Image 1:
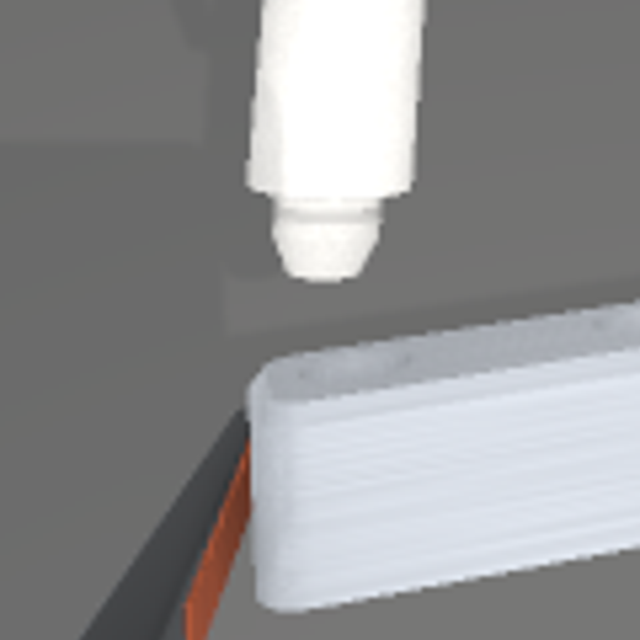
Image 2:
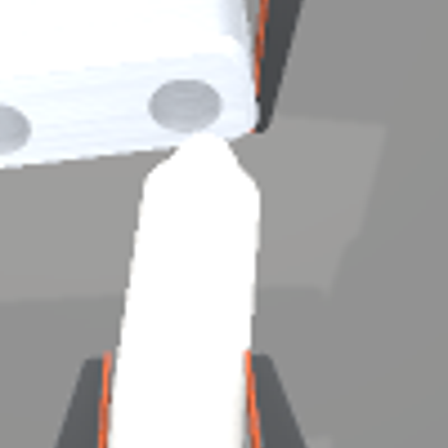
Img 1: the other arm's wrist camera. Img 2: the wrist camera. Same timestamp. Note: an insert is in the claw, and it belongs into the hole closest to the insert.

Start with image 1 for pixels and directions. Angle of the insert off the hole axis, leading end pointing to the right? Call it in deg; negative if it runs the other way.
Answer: -7.4
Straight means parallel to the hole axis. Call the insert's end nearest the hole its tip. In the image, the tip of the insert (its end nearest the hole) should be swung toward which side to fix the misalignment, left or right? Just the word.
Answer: right
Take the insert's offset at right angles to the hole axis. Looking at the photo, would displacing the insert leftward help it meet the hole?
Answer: No
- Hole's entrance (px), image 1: (357,365)
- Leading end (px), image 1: (323,272)
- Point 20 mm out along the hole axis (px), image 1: (346,144)
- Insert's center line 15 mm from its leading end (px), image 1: (336,107)
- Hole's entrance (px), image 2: (185,106)
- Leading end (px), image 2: (206,151)
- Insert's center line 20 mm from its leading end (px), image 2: (193,273)
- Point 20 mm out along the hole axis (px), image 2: (189,219)
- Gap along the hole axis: 8.6 mm
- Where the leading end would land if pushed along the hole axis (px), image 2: (204,105)
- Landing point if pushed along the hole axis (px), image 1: (327,369)
